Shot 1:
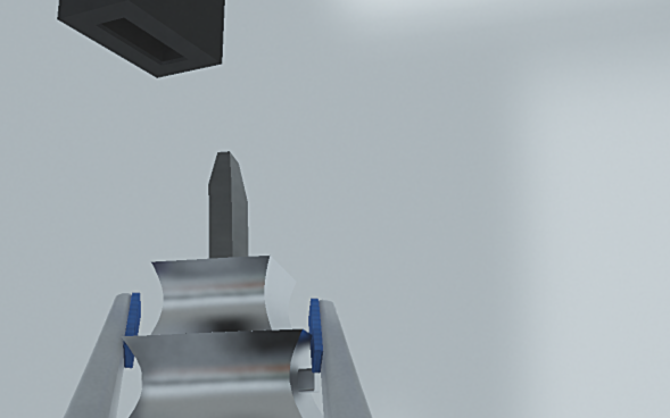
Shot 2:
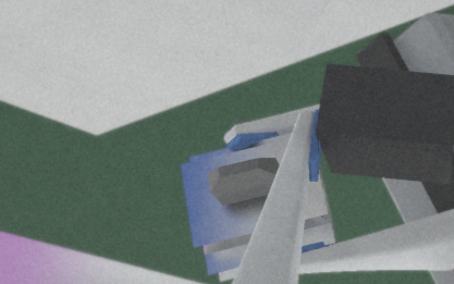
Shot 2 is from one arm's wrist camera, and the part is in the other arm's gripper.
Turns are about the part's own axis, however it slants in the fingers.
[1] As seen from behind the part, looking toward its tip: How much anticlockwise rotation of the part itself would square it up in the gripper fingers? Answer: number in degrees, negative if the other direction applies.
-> -13
